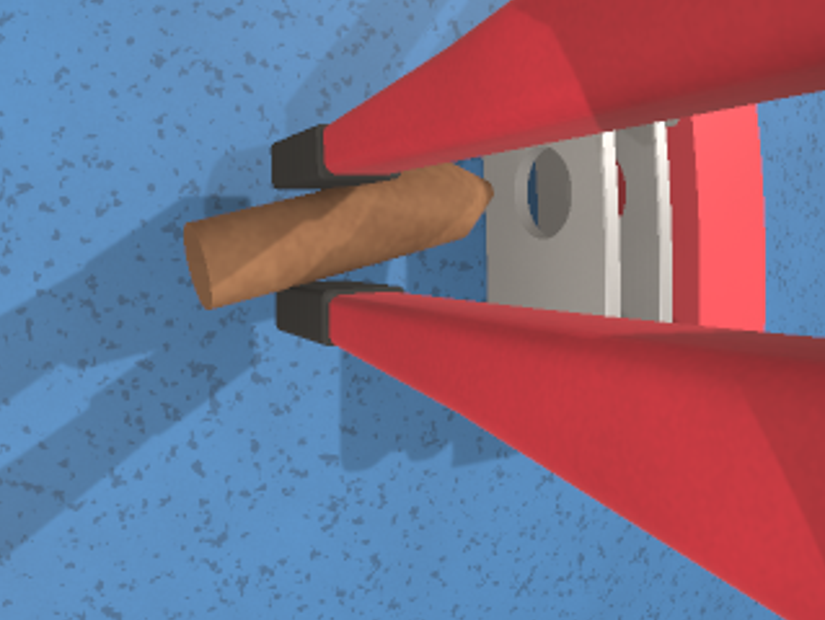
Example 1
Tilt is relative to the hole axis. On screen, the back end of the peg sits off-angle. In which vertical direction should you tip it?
Up
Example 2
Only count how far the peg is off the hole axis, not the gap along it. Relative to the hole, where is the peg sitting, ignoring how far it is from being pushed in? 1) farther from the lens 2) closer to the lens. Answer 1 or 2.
1
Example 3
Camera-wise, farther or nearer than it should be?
Farther
